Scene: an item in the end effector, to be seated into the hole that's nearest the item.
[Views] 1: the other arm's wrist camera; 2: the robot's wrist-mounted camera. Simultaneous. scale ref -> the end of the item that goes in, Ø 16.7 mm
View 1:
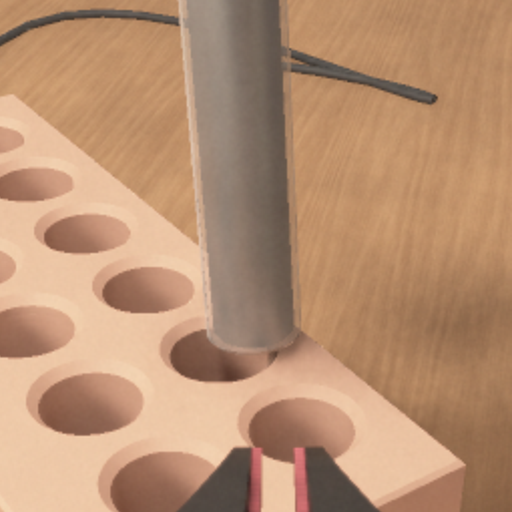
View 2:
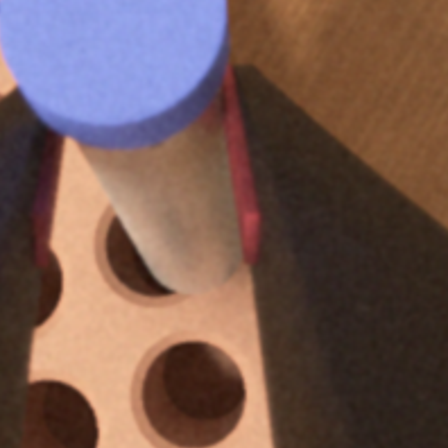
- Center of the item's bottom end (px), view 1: [254, 335]
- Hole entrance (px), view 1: [219, 347]
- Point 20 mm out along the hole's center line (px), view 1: [217, 248]
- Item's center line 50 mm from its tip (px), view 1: [236, 51]
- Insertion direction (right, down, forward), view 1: [-0.02, 0.81, 0.59]
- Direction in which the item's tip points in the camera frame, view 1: [0.04, 0.87, 0.48]
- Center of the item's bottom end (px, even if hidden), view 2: [193, 244]
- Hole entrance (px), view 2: [155, 244]
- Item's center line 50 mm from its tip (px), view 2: [170, 180]
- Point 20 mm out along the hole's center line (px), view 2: [145, 240]
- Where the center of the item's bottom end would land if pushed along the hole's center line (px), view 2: [194, 244]
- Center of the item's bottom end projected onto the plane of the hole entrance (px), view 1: [254, 340]
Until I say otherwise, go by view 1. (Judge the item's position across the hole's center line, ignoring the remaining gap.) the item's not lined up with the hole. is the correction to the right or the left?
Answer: to the left
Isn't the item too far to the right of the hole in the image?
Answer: Yes
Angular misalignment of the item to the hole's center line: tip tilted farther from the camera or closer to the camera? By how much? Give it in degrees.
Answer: Closer, 7 deg
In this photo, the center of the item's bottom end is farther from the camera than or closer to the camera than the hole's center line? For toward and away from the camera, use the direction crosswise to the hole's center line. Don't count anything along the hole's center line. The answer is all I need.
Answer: Farther
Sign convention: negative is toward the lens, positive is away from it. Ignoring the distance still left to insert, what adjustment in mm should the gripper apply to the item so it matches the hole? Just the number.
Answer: -2.0
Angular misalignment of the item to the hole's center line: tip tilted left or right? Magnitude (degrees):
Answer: Right, 3 deg
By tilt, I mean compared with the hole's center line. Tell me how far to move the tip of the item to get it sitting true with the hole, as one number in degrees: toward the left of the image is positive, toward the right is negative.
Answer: 3°
